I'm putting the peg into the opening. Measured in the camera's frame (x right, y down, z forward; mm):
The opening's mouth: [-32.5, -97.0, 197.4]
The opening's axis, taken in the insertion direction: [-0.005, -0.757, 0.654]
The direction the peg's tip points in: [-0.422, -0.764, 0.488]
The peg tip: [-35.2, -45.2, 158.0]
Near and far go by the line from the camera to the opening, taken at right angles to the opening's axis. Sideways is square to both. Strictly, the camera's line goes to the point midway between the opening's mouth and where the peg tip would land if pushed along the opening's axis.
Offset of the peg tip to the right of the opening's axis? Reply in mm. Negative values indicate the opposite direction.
-1.4
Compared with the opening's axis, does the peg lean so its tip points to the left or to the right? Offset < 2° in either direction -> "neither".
left
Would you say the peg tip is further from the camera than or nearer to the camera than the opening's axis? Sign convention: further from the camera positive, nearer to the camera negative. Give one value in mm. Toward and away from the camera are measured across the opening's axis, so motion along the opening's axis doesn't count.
4.8
